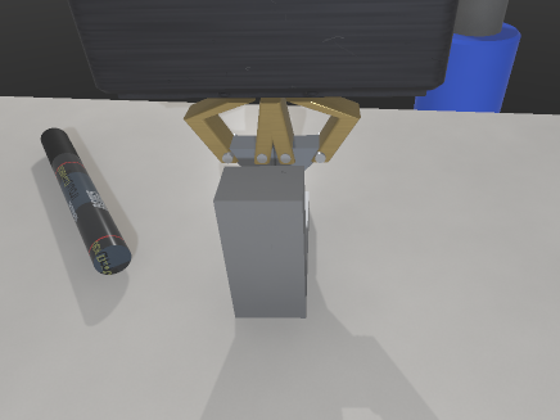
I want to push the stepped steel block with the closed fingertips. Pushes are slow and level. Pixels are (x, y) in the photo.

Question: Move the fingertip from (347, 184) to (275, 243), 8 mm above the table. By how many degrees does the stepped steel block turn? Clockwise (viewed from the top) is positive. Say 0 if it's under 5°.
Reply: -46
